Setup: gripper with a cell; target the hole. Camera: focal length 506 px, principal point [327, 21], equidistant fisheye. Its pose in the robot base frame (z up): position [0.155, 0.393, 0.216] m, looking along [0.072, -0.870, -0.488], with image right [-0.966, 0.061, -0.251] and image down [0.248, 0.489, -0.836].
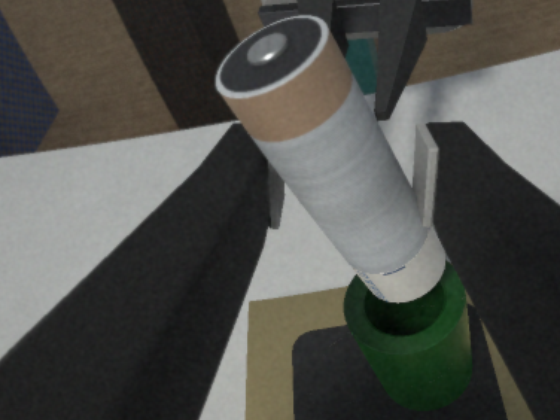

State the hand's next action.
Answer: Tilt the cell's top 10° to the right and 2° nearer to the camera, pivoting on its tip. Move the cell 3 mm to the left and 2 mm nearer to the camera. Then guide it straight in.
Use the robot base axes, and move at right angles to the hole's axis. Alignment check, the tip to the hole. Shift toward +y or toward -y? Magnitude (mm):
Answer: +y, 2 mm
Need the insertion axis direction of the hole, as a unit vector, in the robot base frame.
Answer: [0.00, 0.00, -1.00]
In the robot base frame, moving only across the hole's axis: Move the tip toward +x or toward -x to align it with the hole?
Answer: +x
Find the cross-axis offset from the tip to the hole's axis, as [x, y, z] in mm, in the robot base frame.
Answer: [2.6, 2.3, 0.0]
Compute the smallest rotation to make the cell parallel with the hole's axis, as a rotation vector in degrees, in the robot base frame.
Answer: [-1, -10, 0]
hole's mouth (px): [403, 298]
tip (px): [405, 266]
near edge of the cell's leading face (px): [415, 299]
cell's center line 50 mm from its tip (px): [320, 134]
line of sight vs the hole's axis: 28°
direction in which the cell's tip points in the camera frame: [0.41, 0.79, 0.45]
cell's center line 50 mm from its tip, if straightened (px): [364, 125]
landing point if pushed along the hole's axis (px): [411, 289]
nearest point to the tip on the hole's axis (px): [396, 276]
